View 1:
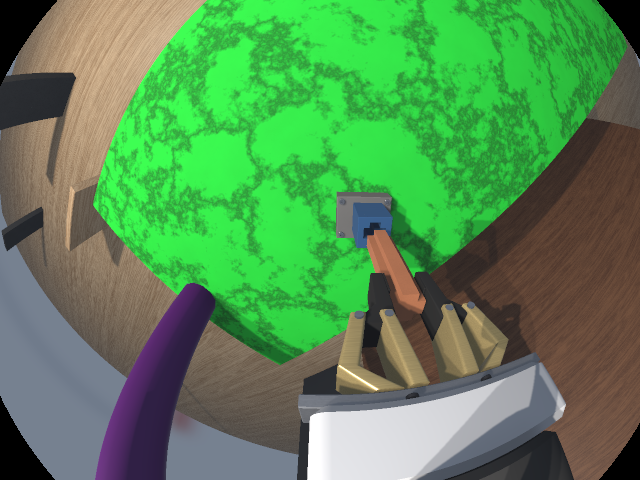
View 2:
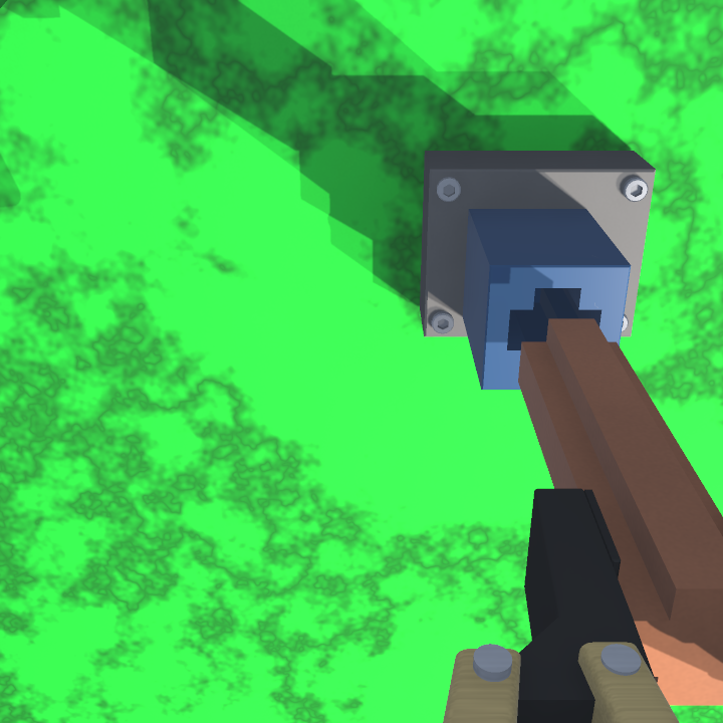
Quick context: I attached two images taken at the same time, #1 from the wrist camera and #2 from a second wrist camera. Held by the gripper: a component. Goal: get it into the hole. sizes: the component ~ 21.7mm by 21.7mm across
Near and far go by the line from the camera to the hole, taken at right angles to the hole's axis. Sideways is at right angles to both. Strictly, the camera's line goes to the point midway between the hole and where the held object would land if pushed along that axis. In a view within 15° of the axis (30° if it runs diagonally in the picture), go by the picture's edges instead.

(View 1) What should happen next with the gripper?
It's lined up and straight, so slide it straight in.
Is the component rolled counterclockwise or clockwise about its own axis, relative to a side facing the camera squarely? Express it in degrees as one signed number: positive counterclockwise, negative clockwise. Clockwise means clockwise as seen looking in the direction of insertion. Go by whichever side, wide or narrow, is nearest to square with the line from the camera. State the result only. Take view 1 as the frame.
-28
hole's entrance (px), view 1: x=374, y=233
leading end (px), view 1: x=378, y=240
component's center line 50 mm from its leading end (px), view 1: x=391, y=270
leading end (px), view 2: x=566, y=362
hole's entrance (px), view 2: x=553, y=330
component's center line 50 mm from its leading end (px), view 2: x=624, y=484
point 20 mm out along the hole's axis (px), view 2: x=570, y=366
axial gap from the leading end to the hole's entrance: 17.4 mm
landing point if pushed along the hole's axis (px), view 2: x=552, y=330
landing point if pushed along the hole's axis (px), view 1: x=375, y=233
